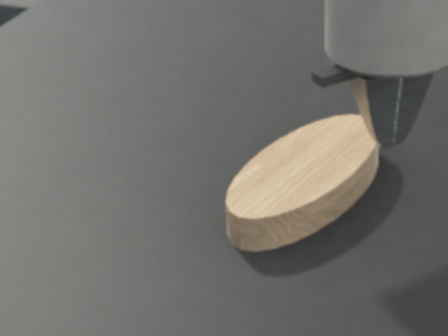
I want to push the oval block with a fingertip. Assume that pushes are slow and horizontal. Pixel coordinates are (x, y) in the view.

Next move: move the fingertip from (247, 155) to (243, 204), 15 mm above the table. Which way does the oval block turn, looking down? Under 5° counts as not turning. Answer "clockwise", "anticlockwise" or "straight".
anticlockwise
